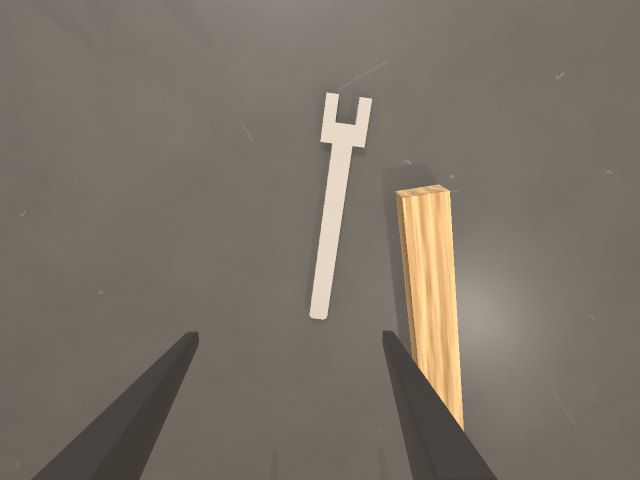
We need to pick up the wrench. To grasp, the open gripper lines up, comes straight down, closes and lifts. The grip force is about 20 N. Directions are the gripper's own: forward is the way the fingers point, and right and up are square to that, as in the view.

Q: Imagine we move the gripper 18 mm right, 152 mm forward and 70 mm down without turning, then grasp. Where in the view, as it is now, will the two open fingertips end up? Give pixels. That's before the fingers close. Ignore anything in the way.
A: (291, 310) and (371, 310)

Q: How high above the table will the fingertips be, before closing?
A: 5 mm

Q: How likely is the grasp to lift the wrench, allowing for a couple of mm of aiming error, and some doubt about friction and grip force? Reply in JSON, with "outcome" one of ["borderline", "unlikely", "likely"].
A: {"outcome": "borderline"}

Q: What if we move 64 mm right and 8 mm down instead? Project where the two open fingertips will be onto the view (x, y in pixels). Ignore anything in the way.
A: (396, 357) and (577, 357)

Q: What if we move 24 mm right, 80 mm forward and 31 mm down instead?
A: (292, 308) and (403, 308)

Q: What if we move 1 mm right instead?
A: (202, 337) and (386, 336)

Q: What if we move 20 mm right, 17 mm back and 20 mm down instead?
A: (255, 426) and (454, 425)

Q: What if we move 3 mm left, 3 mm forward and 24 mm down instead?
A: (199, 394) and (369, 394)

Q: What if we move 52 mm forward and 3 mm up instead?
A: (232, 268) and (365, 267)

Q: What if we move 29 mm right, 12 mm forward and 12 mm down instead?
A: (292, 349) and (456, 348)
